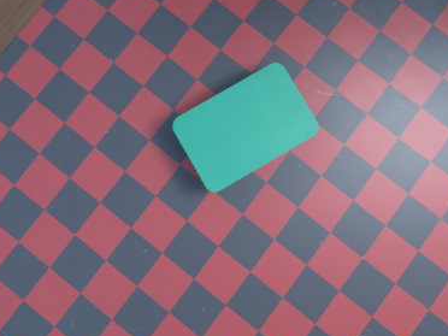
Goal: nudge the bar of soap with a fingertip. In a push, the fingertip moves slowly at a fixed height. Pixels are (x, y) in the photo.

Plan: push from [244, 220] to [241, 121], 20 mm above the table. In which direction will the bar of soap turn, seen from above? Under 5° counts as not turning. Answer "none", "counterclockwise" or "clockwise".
clockwise
